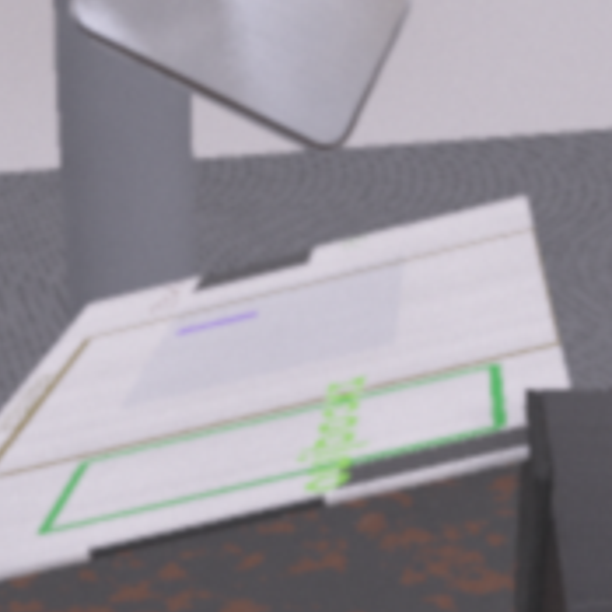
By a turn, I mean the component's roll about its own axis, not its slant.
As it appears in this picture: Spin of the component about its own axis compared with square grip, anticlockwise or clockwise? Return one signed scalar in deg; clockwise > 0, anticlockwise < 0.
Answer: -16

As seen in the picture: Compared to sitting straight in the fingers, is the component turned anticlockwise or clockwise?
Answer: anticlockwise
